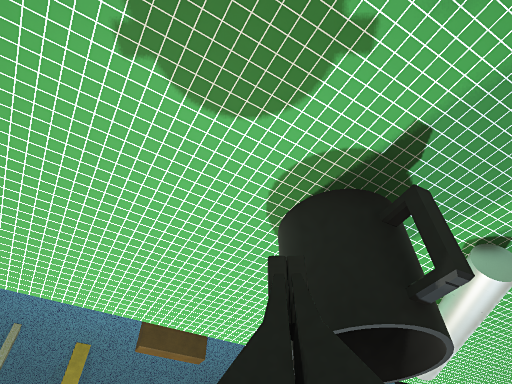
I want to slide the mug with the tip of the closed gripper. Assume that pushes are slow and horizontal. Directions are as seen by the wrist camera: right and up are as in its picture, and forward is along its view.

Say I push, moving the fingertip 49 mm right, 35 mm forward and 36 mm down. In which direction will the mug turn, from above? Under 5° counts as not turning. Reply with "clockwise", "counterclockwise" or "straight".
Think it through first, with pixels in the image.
The push goes from [285, 265] to [377, 322].
In the image, it goes mostly right.
The center of mass is at [353, 272]. Projected to the push's height, it's at [370, 340].
The push's line passes above the center of mass.
Pushing right, above the center of mass, turns it clockwise.
Answer: clockwise

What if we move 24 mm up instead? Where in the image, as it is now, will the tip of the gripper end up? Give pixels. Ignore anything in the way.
[285, 204]

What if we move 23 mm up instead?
[285, 207]

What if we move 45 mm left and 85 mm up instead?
[173, 51]

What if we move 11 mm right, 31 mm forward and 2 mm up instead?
[302, 246]
